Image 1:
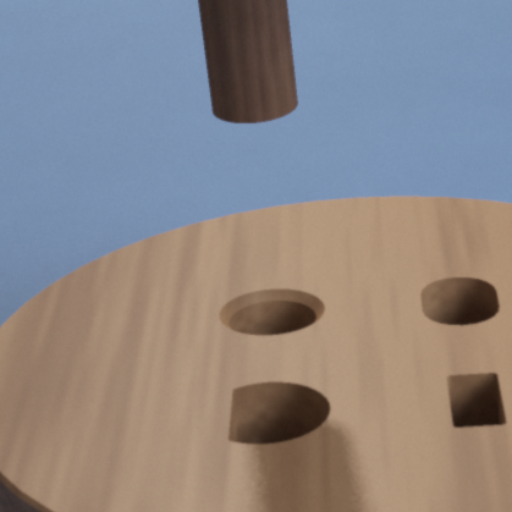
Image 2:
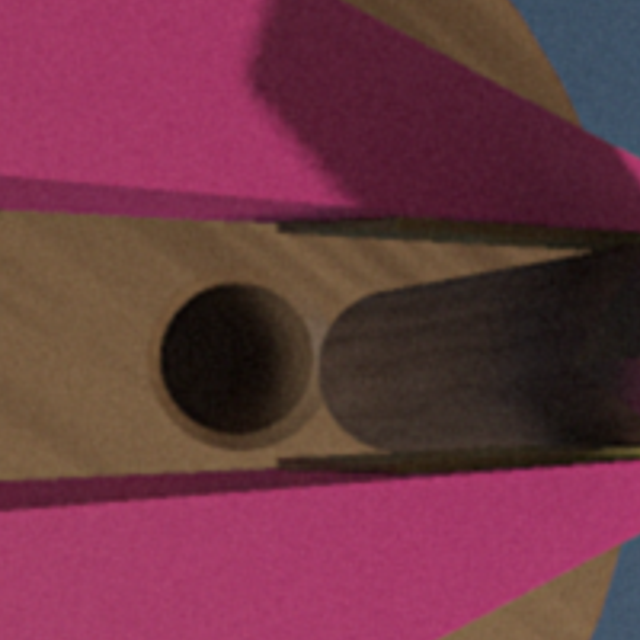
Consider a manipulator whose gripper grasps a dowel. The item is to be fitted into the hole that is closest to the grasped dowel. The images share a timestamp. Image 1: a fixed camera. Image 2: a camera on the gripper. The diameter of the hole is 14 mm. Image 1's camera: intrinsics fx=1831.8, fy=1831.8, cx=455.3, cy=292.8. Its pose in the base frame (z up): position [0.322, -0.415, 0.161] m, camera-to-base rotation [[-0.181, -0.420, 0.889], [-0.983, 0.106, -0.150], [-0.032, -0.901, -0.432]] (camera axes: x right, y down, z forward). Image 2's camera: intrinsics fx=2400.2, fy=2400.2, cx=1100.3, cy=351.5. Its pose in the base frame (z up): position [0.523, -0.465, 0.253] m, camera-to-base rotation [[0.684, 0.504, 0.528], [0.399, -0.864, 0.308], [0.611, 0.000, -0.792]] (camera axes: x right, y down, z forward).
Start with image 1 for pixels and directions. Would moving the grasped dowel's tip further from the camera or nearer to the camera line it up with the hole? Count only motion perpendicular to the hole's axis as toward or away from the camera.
Nearer
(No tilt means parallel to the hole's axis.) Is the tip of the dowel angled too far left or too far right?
Too far right
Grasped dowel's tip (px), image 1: (255, 106)
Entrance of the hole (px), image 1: (272, 311)
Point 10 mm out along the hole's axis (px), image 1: (267, 254)
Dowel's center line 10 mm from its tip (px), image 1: (247, 44)
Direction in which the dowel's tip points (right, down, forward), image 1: [0.06, 0.88, 0.47]
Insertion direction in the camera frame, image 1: [0.03, 0.90, 0.43]
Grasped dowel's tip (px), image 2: (398, 371)
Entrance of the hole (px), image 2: (242, 358)
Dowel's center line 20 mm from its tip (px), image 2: (498, 359)
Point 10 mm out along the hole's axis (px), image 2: (280, 358)
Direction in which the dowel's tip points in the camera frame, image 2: [-0.60, 0.05, 0.80]
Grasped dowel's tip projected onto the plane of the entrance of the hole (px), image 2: (257, 368)
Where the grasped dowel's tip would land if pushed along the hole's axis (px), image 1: (271, 307)
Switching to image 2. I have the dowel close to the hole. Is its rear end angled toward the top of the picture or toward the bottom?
Top
